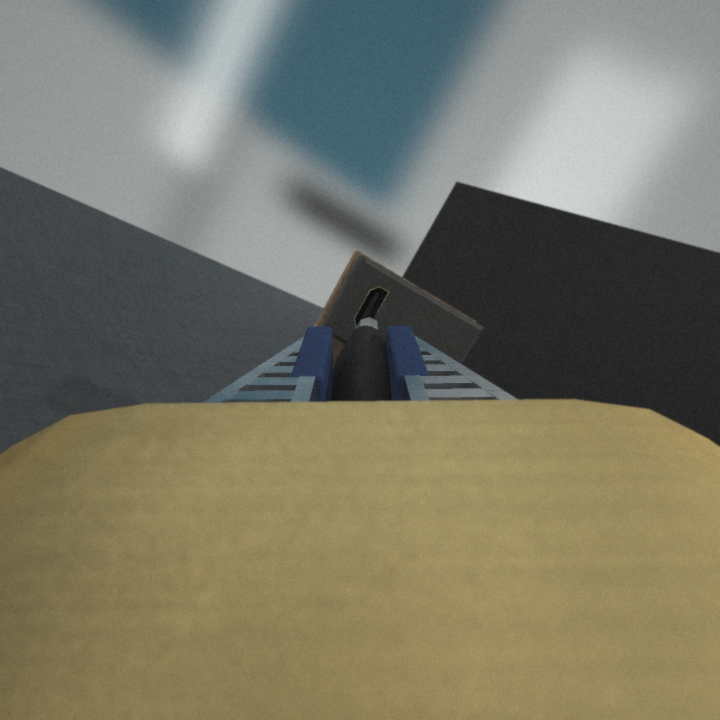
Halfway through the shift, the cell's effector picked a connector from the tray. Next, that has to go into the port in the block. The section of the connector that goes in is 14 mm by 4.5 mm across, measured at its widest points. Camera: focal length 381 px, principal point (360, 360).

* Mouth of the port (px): (369, 308)
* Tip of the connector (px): (359, 335)
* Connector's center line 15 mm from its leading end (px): (359, 364)
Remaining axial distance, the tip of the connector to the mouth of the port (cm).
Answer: Unclear from nearly end-on: about 0.20 to 1.60 cm. A side view would settle it.
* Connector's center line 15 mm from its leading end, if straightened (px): (366, 346)
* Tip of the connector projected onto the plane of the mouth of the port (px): (356, 330)
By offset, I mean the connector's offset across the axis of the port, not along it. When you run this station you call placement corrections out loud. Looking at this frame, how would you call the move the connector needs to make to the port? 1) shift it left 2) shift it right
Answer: 2
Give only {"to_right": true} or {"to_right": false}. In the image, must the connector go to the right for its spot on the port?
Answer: {"to_right": true}
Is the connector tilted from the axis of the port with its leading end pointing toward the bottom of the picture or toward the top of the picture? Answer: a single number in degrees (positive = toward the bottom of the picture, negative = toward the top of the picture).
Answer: -20
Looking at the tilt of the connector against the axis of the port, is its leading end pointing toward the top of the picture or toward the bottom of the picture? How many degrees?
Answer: 20 degrees up
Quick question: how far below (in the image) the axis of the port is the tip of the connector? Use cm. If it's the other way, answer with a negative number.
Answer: +0.70
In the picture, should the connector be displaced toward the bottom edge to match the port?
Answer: No
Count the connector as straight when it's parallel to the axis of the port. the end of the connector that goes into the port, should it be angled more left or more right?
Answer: left
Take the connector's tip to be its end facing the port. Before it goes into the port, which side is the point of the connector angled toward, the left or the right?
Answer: It's angled toward the right.
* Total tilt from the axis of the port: 21 degrees
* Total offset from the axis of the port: 0.82 cm
